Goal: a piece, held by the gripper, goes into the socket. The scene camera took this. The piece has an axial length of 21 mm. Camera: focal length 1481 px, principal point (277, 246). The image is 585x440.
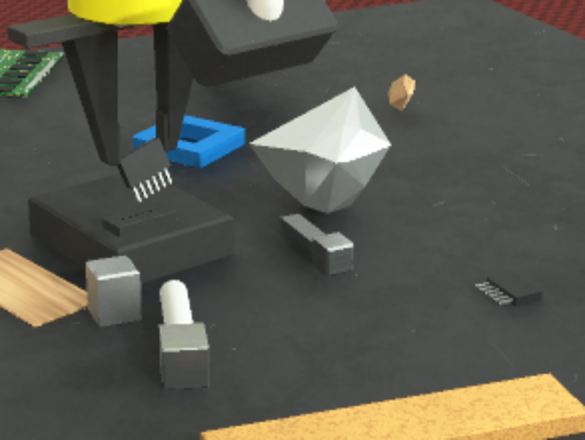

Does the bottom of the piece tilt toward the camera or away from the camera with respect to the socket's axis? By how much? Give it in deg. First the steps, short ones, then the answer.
If it were straight, the piece would be seen about 68° from end-on
It's seen about 75° from end-on
Its rear end leans 75 - 68 = 7° away from the camera, so its bottom points toward the camera
So: toward, 7°
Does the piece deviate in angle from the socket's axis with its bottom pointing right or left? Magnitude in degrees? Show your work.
Bottom at (155, 191)
20 mm back along its center line: (137, 150)
If it were straight, that would be at (154, 149)
The difference has a component of 16.5 px left
At about 2.32 px/mm, that's 16.5 / 2.32 = 7.1 mm
Its rear end leans asin(7.1 / 20) = 21° that way, so its bottom points right
So: right, 21°
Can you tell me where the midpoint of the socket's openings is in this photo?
(139, 213)
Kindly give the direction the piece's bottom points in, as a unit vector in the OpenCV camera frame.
[0.35, 0.88, 0.32]
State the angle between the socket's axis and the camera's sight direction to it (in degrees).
67°
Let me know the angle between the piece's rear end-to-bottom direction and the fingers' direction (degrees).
22°
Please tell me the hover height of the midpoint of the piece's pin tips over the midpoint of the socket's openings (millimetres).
10.2 mm
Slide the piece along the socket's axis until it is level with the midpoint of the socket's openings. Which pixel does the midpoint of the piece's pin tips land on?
(155, 213)
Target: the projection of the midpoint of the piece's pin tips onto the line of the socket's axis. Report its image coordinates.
(138, 192)
